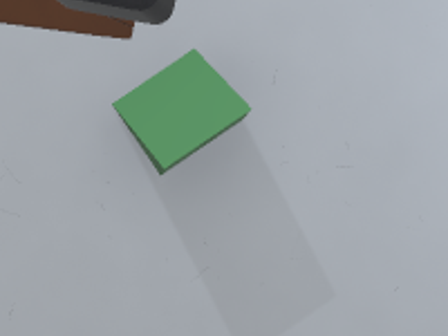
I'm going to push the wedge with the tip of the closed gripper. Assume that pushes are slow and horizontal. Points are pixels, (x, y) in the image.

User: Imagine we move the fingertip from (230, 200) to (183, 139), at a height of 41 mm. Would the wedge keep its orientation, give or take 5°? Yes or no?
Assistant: No
